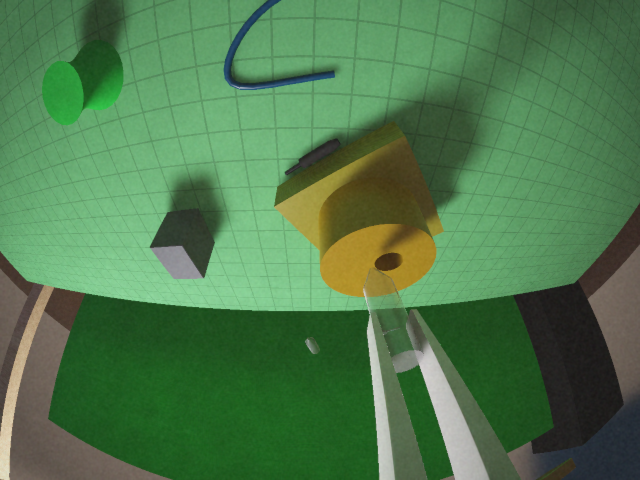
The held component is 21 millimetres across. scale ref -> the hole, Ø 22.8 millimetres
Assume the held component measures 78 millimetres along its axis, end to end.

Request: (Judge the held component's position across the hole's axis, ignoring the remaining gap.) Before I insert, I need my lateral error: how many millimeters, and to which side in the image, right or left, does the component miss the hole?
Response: 13 mm, left
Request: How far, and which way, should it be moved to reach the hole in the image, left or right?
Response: 13 mm right
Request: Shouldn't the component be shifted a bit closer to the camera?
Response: No
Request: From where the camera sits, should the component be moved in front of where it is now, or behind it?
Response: behind
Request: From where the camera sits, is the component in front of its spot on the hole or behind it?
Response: in front
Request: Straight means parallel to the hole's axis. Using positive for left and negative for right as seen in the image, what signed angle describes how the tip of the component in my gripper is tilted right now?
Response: 7°
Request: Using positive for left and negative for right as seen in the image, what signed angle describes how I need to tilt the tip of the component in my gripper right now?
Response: -7°
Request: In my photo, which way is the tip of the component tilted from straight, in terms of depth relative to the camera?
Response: Away from the camera
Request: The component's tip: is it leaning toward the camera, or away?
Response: away
